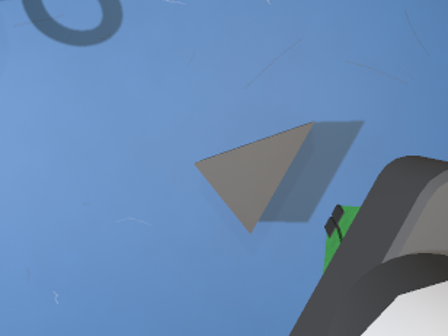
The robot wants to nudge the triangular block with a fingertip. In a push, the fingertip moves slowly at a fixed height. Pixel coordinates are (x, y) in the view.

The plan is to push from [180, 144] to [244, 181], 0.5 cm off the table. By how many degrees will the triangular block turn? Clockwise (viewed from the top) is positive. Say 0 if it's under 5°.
-27
